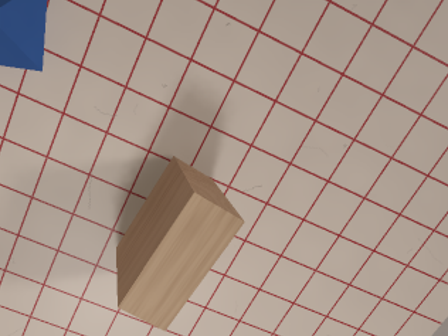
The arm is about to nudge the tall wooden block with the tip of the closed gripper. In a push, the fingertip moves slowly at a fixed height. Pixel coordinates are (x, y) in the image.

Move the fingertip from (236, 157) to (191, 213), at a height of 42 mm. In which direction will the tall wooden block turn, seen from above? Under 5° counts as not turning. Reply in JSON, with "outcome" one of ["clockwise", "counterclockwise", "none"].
{"outcome": "none"}
